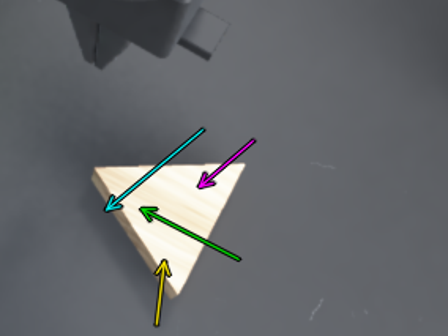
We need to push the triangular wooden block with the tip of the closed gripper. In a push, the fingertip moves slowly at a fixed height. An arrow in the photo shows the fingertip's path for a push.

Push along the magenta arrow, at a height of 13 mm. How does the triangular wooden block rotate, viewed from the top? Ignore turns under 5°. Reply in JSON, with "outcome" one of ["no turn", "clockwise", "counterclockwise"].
{"outcome": "clockwise"}
